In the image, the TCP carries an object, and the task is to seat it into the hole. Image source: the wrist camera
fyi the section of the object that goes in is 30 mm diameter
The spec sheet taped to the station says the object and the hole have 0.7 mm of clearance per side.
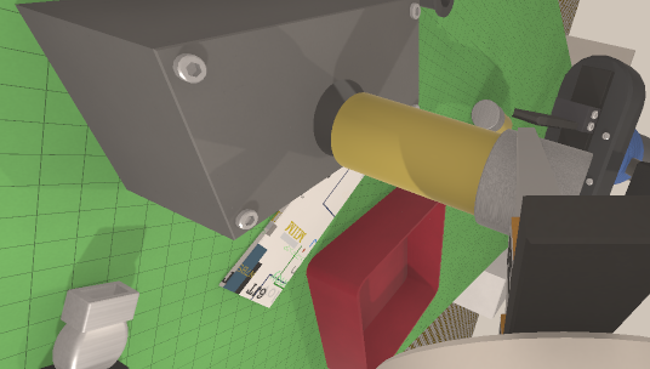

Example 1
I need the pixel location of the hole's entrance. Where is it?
(343, 119)
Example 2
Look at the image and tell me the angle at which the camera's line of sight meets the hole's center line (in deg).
52 degrees
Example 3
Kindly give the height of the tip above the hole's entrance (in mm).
11 mm
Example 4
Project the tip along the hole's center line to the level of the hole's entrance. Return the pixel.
(335, 123)
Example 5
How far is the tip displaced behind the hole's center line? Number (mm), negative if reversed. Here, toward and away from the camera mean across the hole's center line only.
-3
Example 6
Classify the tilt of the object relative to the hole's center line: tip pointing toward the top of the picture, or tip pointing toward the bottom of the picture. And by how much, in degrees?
0 degrees
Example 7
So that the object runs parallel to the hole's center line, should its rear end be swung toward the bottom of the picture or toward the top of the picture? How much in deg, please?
0 degrees
